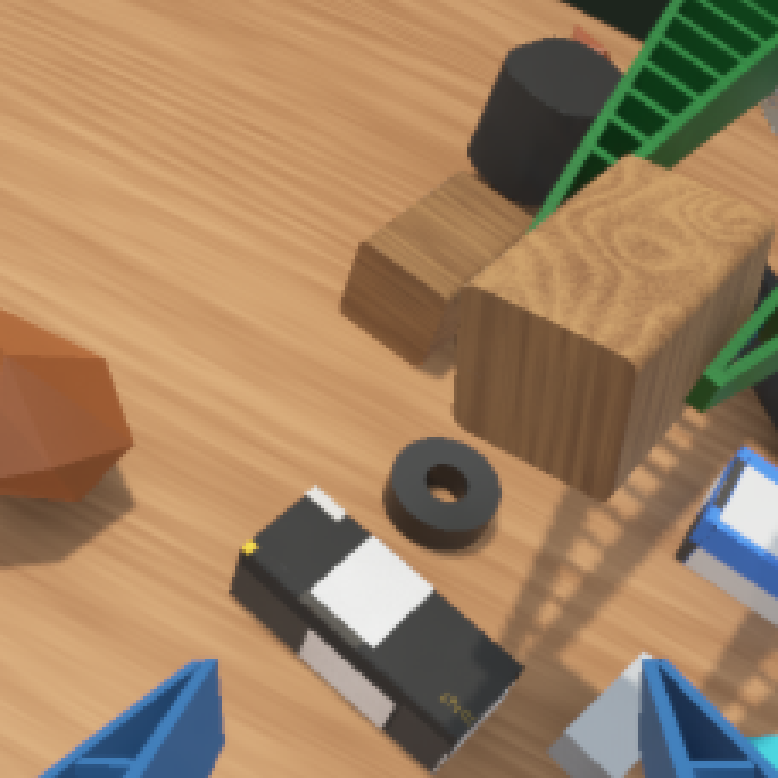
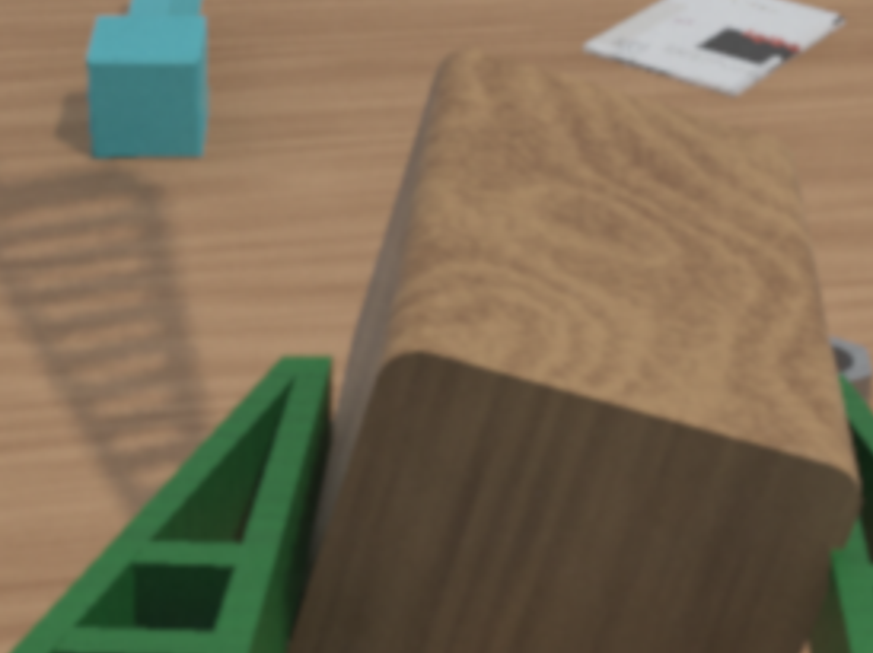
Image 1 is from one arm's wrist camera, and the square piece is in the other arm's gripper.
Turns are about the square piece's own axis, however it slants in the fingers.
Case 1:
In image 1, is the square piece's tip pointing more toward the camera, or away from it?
Toward

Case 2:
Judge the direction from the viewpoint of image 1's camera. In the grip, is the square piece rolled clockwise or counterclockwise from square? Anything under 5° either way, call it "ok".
Counterclockwise
